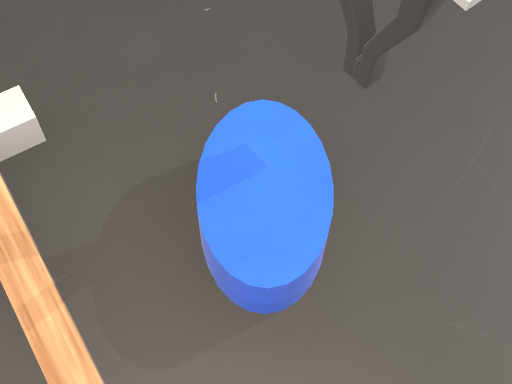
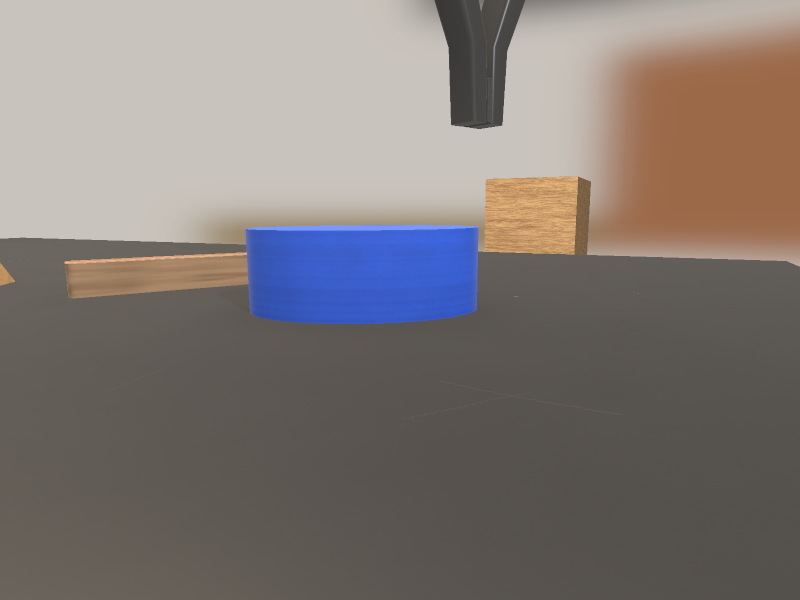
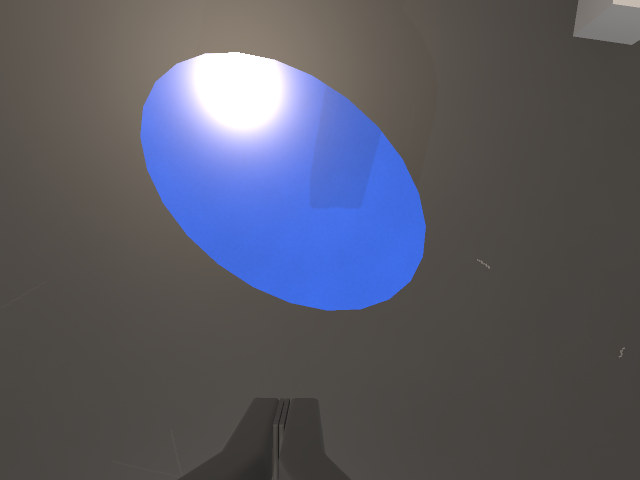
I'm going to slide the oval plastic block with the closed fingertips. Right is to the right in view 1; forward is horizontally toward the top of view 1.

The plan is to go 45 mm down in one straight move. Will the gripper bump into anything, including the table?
No
